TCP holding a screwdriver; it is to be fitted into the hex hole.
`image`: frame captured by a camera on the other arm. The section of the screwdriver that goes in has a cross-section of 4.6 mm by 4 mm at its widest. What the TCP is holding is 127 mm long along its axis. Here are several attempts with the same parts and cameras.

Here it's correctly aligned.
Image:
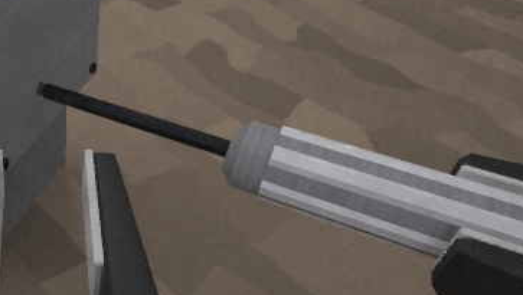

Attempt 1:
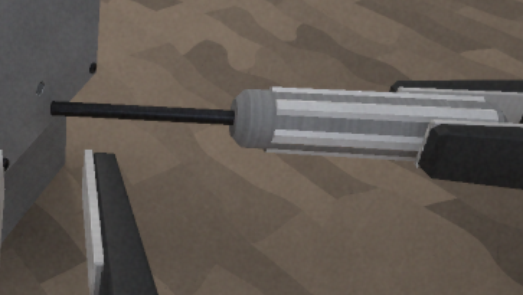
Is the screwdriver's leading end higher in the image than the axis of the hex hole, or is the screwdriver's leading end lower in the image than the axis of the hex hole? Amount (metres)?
lower, 0.005 m

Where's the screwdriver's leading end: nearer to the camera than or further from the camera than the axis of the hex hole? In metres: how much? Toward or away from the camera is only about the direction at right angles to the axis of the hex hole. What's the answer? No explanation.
further, 0.010 m

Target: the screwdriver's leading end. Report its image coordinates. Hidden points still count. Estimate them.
(51, 108)

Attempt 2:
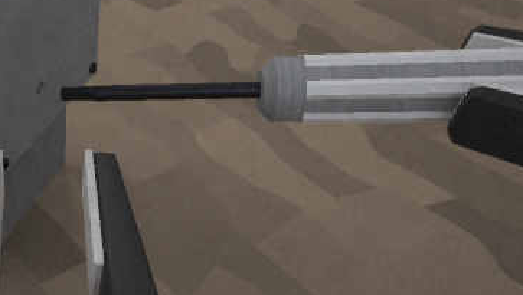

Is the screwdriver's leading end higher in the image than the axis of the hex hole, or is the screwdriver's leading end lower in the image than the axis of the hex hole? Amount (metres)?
0.000 m

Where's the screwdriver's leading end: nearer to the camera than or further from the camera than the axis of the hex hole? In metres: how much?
further, 0.001 m

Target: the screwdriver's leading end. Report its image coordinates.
(61, 94)

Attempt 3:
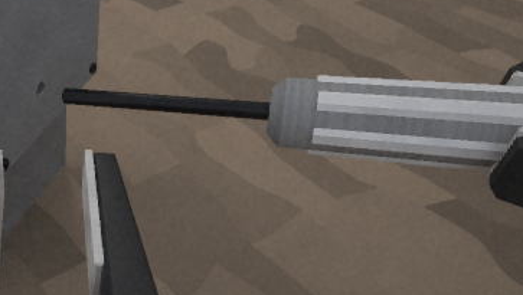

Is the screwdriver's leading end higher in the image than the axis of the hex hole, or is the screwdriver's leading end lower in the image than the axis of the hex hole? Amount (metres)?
0.000 m

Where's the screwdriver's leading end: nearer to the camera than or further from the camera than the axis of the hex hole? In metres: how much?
nearer, 0.001 m

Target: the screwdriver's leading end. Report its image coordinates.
(64, 95)

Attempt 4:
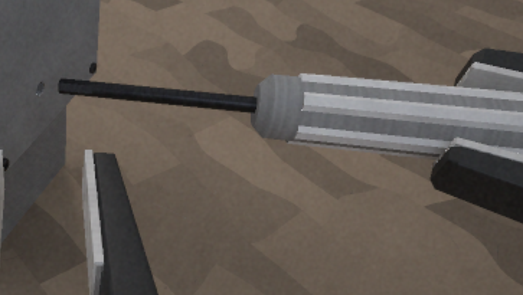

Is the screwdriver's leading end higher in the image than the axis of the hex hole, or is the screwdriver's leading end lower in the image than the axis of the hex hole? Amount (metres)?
higher, 0.003 m

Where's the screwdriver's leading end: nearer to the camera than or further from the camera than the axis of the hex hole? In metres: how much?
further, 0.001 m

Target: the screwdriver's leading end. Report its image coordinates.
(59, 85)

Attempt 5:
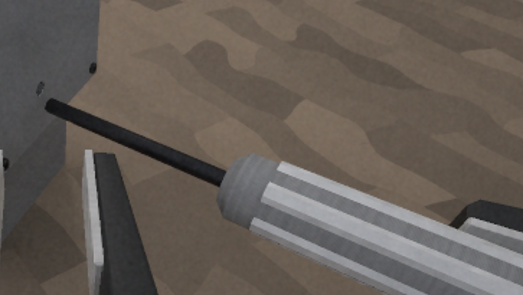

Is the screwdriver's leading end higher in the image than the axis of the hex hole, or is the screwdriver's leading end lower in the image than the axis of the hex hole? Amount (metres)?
lower, 0.004 m

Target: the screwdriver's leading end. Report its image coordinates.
(48, 104)

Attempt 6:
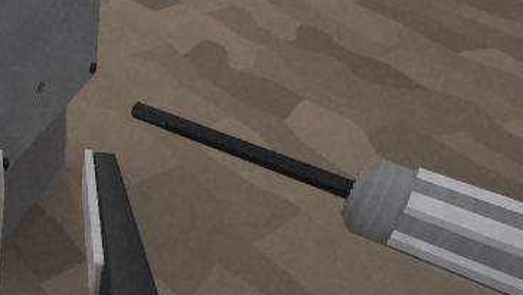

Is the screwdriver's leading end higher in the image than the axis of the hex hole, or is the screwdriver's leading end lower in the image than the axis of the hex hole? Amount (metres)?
higher, 0.003 m

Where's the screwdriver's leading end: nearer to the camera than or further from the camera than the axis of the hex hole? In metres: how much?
nearer, 0.003 m

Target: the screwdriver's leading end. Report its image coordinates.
(134, 109)

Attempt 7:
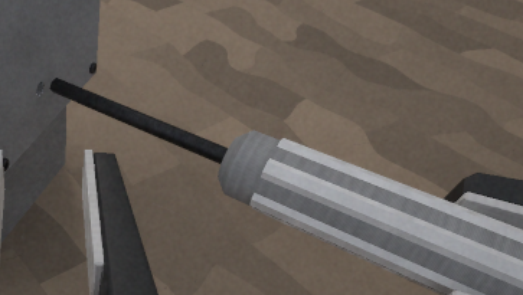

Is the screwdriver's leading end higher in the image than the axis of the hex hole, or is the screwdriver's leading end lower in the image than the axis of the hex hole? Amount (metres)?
higher, 0.002 m

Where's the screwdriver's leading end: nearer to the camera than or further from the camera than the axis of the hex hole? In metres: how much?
further, 0.003 m

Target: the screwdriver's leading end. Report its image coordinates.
(53, 84)
